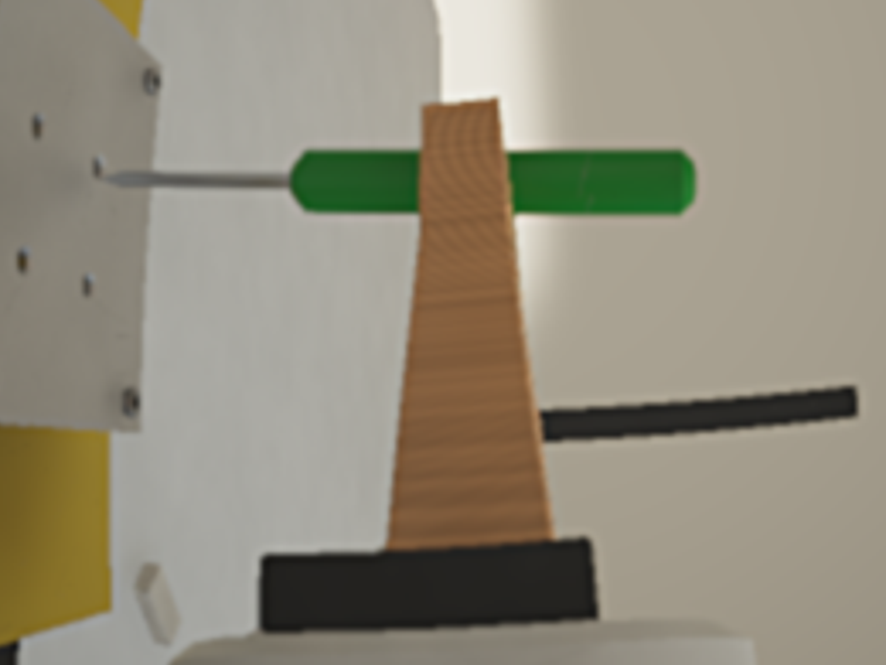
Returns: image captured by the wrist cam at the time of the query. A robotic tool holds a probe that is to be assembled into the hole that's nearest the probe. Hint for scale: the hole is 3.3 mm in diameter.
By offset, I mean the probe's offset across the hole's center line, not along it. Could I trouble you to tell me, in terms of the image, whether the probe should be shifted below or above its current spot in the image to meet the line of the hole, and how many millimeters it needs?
Above, 2 mm
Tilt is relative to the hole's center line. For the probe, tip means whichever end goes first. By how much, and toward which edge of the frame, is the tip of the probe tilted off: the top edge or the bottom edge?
3° toward the top edge
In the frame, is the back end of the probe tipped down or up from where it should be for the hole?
down
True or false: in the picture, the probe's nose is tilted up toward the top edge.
True
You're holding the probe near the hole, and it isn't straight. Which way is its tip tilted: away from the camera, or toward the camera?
away
